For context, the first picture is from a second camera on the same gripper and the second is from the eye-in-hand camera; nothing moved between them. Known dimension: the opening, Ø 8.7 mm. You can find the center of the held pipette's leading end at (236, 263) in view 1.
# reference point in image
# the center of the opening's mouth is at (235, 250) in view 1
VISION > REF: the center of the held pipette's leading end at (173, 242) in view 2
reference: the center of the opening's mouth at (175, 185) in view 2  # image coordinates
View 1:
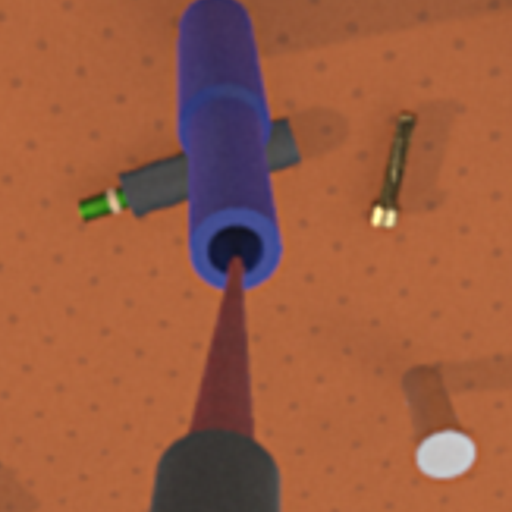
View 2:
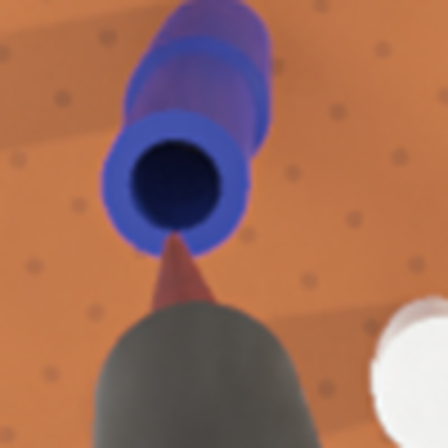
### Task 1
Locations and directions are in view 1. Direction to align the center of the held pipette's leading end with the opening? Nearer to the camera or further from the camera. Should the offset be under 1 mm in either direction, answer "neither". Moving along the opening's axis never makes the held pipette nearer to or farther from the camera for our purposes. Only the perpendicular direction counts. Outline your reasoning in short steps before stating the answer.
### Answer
Tip at (236, 263), opening at (235, 250)
Gap along the axis ≈ 10.3 mm
Pushed straight in, it lands at (233, 231)
Its miss has a component of 19.5 px nearer to the camera
Scale that way ≈ 5.99 px/mm
Offset = 19.5 / 5.99 = 3.3 mm
Answer: Further

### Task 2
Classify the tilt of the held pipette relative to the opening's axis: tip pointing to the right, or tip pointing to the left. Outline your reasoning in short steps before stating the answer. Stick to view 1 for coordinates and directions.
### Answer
Tip at (236, 263)
50 mm back along its center line: (217, 487)
If it were straight, that would be at (257, 489)
The difference has a component of 40.1 px to the left
At about 9.84 px/mm, that's 40.1 / 9.84 = 4.1 mm
Its back end leans asin(4.1 / 50) = 5° that way, so its tip points to the right
Answer: Right

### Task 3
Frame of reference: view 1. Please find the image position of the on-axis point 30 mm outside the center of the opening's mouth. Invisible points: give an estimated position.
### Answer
(245, 356)

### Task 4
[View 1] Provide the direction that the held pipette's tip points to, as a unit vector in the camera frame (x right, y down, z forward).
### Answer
[0.12, -0.51, 0.85]

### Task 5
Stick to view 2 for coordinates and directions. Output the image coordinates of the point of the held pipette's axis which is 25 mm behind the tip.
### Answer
(184, 311)

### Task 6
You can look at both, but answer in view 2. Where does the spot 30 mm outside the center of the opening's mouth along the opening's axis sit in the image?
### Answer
(155, 252)

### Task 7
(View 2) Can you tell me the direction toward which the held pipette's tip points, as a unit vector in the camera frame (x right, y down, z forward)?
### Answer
[-0.04, 0.01, 1.00]

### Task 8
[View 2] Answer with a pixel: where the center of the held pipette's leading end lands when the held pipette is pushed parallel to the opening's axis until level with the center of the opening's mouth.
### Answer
(179, 220)

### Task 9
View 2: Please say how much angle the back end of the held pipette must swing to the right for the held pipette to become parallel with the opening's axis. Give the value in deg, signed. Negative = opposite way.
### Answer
-5

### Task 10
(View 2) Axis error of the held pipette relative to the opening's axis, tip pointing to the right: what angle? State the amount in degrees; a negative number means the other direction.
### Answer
-5
